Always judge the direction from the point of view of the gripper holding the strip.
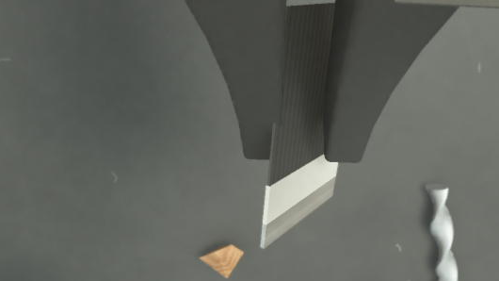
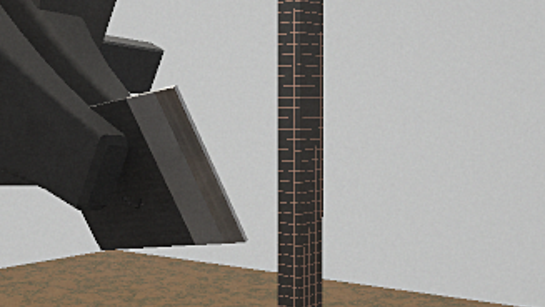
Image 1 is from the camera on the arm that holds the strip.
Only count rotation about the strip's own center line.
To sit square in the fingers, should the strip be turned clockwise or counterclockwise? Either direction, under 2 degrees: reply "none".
Counterclockwise

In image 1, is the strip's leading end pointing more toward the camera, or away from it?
Away
